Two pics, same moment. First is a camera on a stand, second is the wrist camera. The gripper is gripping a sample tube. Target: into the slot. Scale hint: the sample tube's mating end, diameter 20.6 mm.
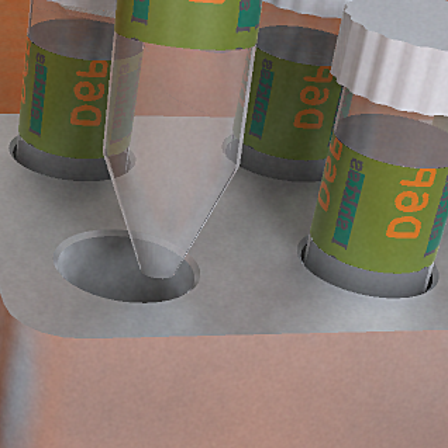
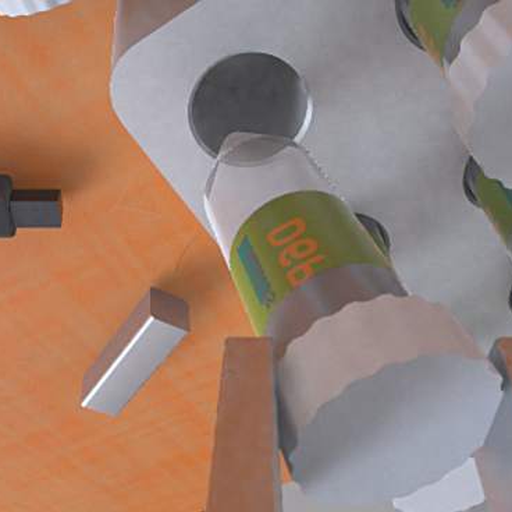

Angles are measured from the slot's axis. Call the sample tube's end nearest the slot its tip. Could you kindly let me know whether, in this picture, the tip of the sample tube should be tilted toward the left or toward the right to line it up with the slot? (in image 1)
The tip should be tilted toward the left.
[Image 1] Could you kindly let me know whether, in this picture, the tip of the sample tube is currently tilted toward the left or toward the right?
The tip is tilted toward the right.
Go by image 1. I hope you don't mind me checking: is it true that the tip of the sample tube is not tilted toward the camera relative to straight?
No
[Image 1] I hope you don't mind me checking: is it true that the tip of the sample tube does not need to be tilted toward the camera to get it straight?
Yes
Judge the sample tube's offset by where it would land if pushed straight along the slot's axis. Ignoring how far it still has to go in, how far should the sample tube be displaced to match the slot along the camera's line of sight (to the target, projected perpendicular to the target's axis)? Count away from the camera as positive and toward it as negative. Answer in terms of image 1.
+4.0 mm
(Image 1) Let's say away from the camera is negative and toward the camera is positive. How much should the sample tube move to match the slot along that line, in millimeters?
-4.0 mm
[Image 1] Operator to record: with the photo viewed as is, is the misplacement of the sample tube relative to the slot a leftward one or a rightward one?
Rightward
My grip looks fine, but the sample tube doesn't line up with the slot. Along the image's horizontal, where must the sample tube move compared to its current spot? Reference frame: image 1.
To the left of it.
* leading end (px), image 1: [157, 272]
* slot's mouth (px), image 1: [126, 264]
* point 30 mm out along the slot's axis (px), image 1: [153, 87]
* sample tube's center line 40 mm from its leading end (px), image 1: [187, 12]
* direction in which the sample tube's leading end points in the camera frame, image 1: [-0.08, 0.92, 0.38]
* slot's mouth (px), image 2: [250, 112]
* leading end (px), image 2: [235, 144]
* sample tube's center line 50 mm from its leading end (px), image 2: [324, 305]
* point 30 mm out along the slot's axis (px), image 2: [271, 206]
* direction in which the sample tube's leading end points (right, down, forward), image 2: [-0.24, -0.66, 0.72]
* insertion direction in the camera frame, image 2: [-0.09, -0.73, 0.68]
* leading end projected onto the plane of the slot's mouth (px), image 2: [235, 140]
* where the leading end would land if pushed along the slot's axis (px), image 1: [156, 281]
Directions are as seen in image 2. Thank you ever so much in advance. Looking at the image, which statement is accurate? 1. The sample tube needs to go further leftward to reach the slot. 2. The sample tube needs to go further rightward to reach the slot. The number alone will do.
2
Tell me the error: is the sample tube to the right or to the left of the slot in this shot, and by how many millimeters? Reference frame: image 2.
To the left, 3.9 millimeters
